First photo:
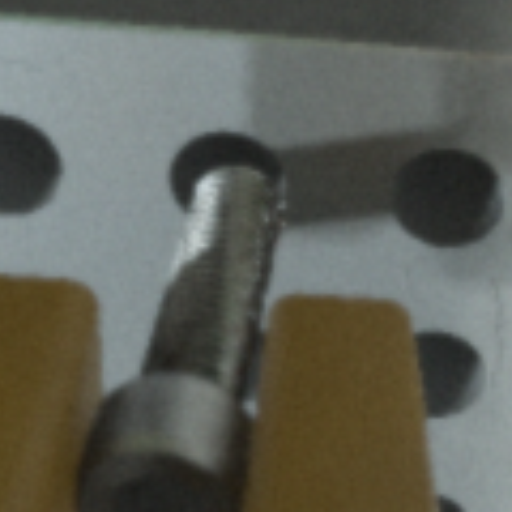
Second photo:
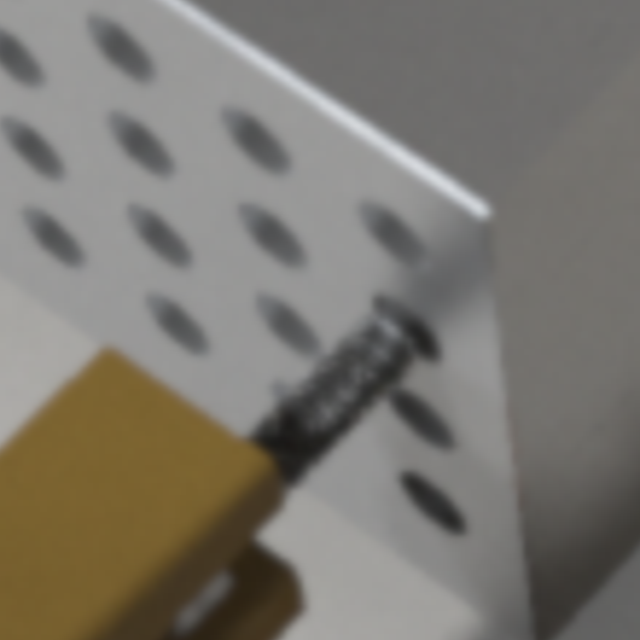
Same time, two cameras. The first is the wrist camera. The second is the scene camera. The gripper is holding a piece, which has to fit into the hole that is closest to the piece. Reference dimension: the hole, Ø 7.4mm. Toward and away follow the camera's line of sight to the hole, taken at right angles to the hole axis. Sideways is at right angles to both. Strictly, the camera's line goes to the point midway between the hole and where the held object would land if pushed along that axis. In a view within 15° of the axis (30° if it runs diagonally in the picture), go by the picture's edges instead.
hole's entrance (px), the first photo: (227, 182)
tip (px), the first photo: (239, 204)
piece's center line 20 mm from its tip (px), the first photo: (190, 391)
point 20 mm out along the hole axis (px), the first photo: (192, 366)
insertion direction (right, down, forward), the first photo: [-0.03, -0.63, 0.78]
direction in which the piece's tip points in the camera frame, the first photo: [0.02, -0.62, 0.78]
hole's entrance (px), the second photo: (407, 329)
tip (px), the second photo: (390, 340)
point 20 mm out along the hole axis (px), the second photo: (242, 502)
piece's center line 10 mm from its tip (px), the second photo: (308, 423)
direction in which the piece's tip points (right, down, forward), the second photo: [0.62, -0.67, 0.41]
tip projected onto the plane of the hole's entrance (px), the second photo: (401, 329)
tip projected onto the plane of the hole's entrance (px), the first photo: (241, 194)
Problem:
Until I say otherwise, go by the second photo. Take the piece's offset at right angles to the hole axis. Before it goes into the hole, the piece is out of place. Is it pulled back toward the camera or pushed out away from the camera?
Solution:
Pushed out
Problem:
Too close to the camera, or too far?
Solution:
Too far.
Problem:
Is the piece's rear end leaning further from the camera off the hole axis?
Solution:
no
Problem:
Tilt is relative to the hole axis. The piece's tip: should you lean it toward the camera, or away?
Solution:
toward
